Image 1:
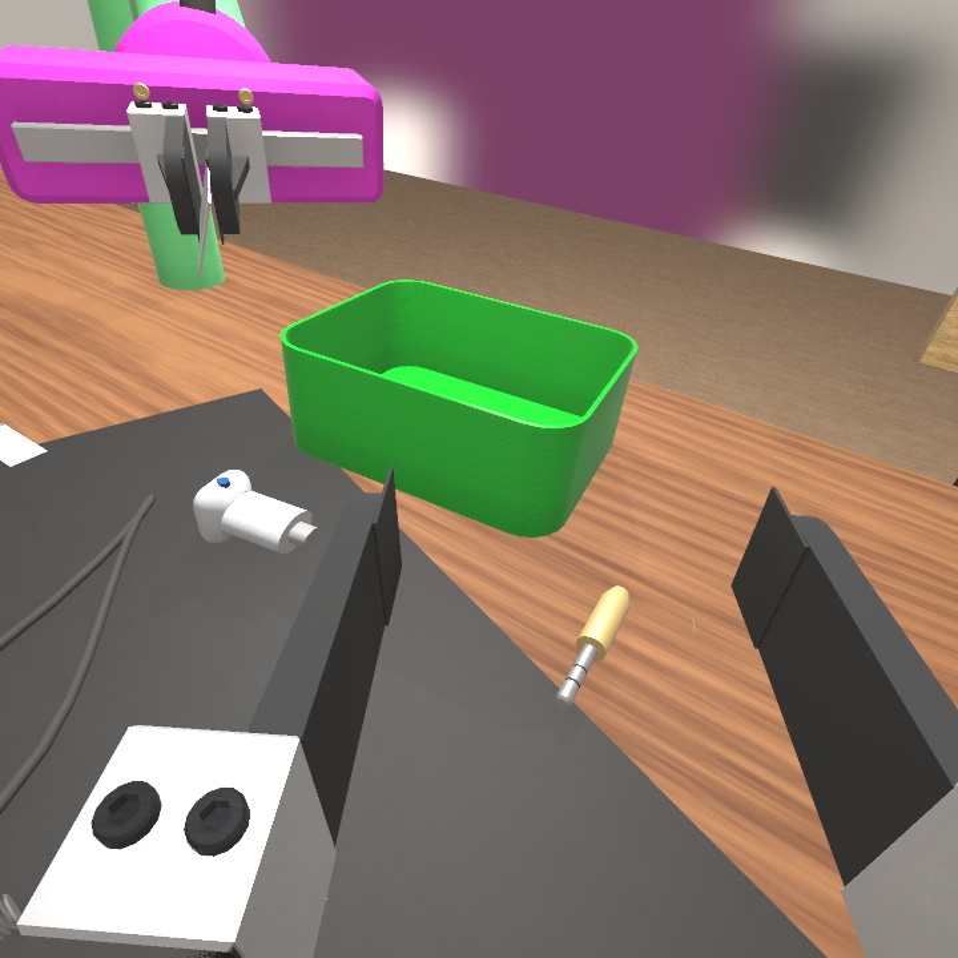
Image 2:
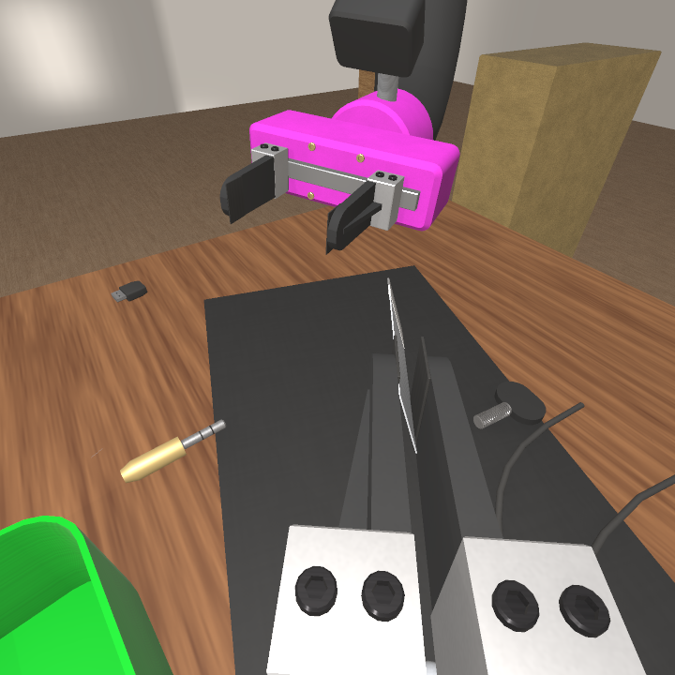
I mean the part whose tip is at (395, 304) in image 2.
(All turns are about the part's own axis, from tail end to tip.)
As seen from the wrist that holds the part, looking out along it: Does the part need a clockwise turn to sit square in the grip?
Yes

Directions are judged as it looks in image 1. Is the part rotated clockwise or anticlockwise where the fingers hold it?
Clockwise

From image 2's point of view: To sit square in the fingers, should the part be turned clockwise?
Yes

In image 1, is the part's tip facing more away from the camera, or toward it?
Toward

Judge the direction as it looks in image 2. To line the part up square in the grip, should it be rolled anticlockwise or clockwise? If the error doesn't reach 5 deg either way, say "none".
Clockwise
